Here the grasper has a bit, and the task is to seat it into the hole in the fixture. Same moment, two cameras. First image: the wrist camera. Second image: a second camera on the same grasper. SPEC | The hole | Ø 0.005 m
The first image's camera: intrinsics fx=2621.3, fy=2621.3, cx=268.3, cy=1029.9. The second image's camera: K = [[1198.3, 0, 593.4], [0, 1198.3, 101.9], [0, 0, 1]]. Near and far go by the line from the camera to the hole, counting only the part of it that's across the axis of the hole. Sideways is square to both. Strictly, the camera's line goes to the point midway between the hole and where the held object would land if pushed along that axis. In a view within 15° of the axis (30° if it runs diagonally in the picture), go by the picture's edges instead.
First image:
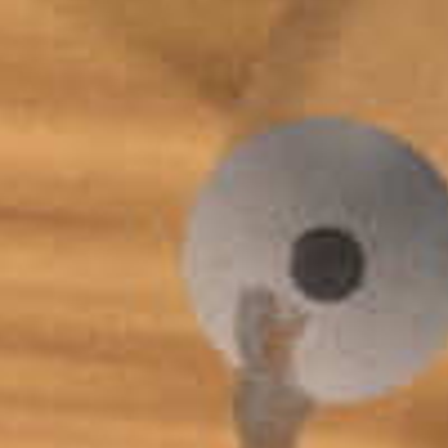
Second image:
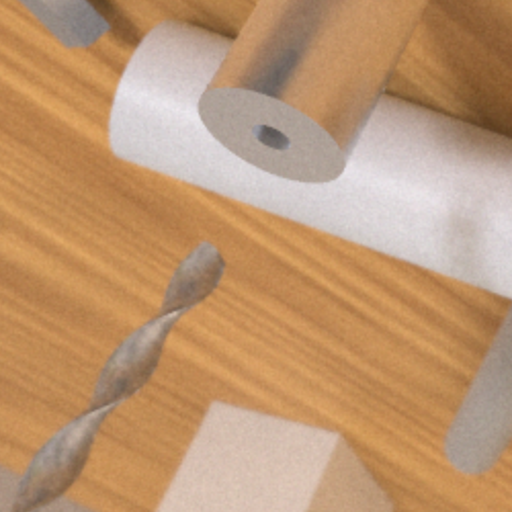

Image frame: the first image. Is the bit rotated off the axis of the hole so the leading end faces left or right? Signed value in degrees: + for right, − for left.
-7.2
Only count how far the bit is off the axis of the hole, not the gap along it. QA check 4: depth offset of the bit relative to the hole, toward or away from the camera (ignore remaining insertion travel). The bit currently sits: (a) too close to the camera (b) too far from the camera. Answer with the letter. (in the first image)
a
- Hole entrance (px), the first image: (327, 264)
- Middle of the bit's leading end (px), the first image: (275, 312)
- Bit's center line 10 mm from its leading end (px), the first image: (276, 377)
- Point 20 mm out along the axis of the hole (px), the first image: (289, 384)
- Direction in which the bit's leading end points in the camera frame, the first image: [-0.01, -0.58, 0.81]
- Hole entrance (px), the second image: (271, 137)
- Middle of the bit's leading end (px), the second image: (214, 254)
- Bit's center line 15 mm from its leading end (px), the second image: (131, 365)
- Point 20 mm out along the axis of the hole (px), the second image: (189, 285)
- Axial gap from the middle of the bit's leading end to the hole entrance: 14.7 mm
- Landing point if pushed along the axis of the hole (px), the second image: (272, 148)
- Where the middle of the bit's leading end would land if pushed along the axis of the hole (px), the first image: (304, 228)
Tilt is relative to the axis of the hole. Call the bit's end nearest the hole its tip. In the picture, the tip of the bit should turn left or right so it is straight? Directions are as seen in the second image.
left
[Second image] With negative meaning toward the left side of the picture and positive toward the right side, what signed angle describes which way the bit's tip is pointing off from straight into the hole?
+7.3°
